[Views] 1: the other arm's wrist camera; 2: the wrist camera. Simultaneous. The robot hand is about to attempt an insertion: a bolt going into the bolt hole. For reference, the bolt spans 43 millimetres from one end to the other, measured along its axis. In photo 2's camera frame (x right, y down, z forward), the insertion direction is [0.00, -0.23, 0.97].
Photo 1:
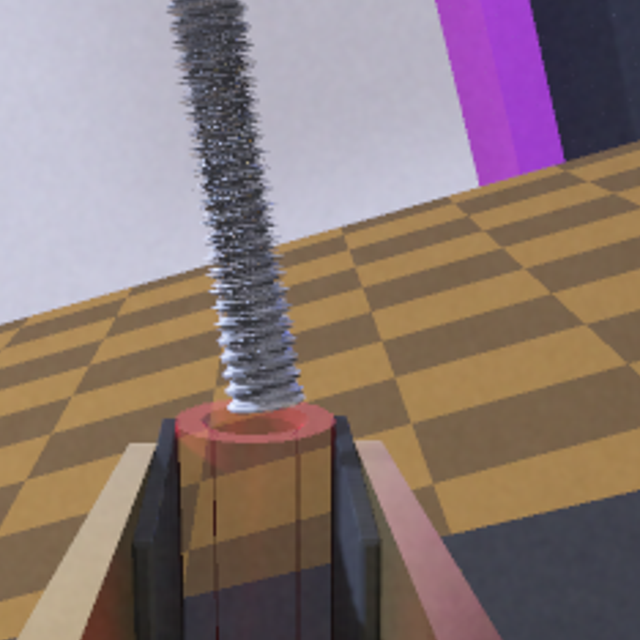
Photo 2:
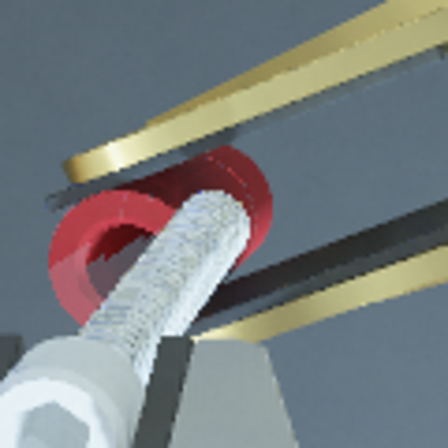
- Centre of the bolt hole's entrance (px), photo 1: (255, 419)
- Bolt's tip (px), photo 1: (267, 406)
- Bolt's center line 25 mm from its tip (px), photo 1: (215, 62)
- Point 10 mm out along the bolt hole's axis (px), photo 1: (253, 298)
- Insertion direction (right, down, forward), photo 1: [0.01, 0.94, 0.35]
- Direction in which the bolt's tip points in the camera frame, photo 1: [0.15, 0.96, 0.23]
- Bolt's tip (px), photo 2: (215, 223)
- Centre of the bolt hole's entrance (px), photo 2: (125, 267)
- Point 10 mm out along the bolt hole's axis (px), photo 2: (97, 287)
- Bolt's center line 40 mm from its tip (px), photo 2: (67, 418)
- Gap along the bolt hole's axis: 3.7 mm
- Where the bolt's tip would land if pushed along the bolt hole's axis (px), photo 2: (223, 217)
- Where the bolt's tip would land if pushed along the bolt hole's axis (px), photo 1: (267, 454)
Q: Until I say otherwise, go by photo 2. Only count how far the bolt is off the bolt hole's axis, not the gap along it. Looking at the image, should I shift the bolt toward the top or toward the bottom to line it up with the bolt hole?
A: Shift it toward the bottom of the image.
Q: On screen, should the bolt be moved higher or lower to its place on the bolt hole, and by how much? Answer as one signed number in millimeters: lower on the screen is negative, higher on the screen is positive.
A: -4.3 mm
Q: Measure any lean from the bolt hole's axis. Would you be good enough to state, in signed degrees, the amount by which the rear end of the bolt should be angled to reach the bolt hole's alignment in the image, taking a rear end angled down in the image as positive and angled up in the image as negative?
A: -10°
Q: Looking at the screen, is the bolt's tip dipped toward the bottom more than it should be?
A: No
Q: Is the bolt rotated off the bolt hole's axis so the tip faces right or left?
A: Right
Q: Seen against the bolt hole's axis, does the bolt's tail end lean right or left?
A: Left
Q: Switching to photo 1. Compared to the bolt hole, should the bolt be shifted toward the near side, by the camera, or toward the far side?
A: Toward the far side, 9.4 mm.
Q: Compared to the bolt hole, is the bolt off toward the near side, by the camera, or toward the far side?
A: Toward the near side, 9.4 mm.
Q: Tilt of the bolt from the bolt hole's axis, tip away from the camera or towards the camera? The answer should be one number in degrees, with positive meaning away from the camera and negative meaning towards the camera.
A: -7
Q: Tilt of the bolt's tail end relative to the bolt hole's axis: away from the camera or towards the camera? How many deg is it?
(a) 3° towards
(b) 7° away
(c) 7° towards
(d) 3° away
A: b
